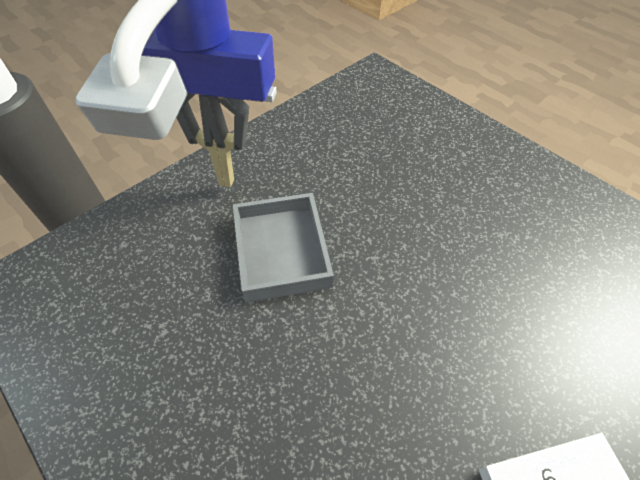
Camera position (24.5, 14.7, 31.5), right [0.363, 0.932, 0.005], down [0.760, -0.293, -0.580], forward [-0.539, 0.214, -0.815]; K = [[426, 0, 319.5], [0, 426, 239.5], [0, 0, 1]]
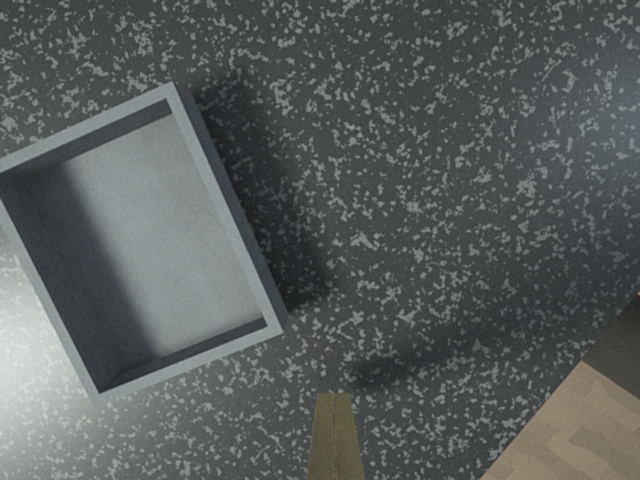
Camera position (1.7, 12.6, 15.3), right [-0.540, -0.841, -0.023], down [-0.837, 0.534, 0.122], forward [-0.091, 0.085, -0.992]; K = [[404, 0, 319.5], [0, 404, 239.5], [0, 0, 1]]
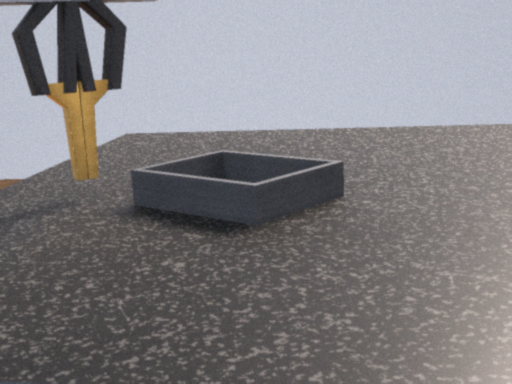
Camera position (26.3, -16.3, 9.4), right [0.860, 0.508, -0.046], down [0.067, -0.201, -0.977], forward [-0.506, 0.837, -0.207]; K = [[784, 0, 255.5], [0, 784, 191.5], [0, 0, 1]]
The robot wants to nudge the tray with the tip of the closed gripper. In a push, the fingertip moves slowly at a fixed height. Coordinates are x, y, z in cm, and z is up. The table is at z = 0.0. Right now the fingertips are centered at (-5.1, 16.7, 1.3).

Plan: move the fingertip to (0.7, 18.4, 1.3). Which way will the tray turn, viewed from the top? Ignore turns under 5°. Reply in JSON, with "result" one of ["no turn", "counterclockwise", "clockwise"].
{"result": "no turn"}
